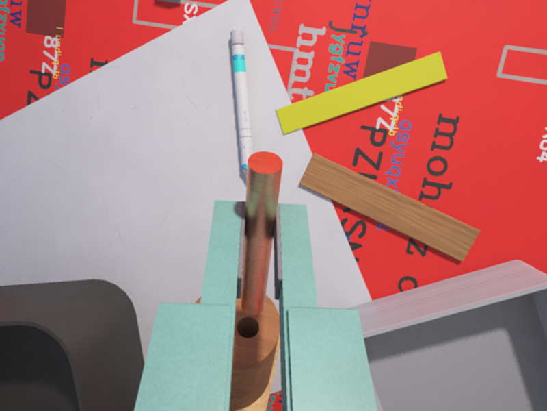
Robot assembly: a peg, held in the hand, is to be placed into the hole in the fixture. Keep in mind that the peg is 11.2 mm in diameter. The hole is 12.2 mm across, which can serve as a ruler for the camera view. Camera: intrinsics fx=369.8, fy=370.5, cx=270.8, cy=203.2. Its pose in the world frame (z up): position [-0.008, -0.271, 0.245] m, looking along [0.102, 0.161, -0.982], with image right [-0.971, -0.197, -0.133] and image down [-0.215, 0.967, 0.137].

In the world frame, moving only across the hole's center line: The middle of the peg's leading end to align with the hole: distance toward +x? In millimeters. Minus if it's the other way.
1.8
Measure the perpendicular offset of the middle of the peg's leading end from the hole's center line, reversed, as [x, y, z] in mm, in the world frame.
[1.8, -1.1, -1.6]
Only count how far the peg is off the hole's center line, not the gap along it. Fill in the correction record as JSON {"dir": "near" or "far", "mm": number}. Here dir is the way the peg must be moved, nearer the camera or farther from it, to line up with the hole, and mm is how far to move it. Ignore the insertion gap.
{"dir": "far", "mm": 2.2}
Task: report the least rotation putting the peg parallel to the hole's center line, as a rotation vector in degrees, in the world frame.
[0, 0, 0]
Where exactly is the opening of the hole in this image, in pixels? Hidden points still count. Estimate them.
[247, 327]
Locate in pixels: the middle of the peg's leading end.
[252, 304]
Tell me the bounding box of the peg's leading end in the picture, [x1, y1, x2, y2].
[241, 294, 264, 315]
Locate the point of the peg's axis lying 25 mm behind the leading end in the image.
[255, 274]
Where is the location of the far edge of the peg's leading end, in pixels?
[253, 294]
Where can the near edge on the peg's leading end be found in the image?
[251, 315]
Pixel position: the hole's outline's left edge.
[236, 326]
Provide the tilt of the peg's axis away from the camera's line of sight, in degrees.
30
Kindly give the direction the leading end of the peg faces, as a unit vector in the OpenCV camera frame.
[-0.08, 0.71, 0.70]
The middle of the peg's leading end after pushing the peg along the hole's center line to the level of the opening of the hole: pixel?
[250, 331]
